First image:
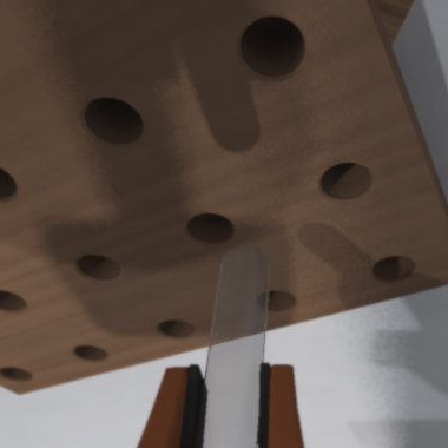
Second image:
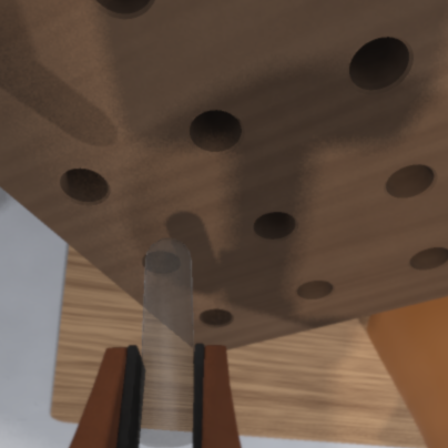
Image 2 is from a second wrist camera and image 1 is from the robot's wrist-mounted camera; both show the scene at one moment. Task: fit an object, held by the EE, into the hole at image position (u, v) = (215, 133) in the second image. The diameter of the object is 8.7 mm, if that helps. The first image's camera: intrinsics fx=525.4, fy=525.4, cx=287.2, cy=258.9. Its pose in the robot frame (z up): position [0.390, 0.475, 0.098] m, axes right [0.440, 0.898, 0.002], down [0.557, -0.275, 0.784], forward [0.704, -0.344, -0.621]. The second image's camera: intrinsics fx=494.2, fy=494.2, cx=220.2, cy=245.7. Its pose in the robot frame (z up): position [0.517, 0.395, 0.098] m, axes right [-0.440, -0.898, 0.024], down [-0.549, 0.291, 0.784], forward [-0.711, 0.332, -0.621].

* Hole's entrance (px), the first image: x=211, y=230
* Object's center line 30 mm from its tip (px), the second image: x=167, y=391
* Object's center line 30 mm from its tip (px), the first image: x=230, y=409
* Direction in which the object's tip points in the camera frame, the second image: [-0.06, -0.78, 0.62]
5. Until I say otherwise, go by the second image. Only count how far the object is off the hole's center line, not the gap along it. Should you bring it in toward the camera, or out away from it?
In toward the camera
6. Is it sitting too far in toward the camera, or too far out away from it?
Too far out away from it
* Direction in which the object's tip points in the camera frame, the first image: [0.04, -0.78, 0.62]
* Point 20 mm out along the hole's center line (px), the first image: x=202, y=306
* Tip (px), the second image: x=168, y=243
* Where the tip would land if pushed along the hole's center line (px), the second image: x=171, y=183
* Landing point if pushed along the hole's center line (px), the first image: x=251, y=186
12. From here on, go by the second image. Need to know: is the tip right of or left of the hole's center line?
Left
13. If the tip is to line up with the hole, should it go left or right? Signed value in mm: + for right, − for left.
9
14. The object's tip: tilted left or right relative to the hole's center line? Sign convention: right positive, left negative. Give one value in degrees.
-2
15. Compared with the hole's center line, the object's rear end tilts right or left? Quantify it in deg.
Right, 2°
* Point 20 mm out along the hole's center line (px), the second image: x=217, y=209
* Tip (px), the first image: x=247, y=250
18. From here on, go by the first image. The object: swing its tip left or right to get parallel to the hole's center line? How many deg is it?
Left, 2°
